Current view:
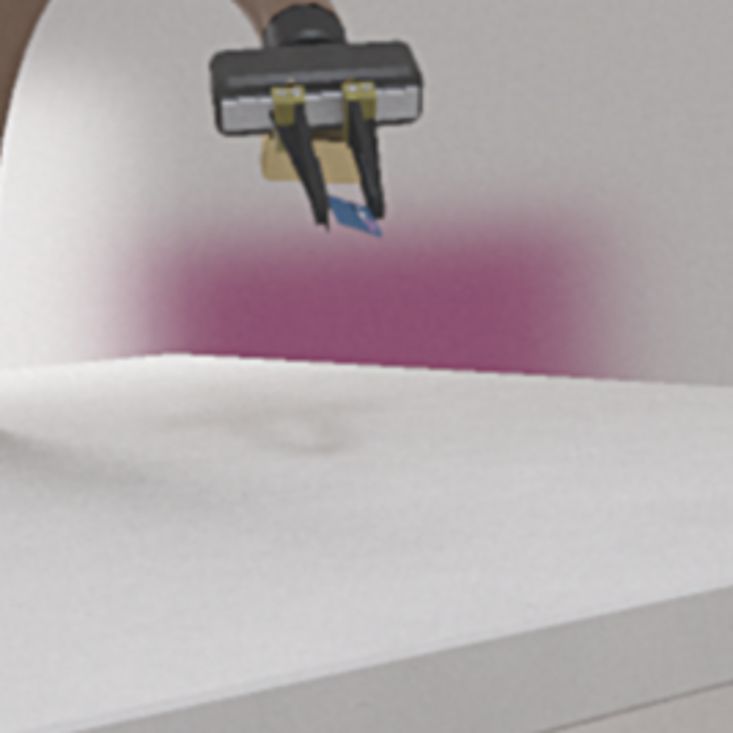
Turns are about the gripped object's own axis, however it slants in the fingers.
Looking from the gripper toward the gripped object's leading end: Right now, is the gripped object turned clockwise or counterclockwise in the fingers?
counterclockwise
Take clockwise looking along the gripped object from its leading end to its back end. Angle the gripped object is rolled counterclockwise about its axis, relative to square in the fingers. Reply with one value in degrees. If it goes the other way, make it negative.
-26
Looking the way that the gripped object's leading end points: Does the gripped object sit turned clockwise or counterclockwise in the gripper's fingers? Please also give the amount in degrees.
counterclockwise, 26°
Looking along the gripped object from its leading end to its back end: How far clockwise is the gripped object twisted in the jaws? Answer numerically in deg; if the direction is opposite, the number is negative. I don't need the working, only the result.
26
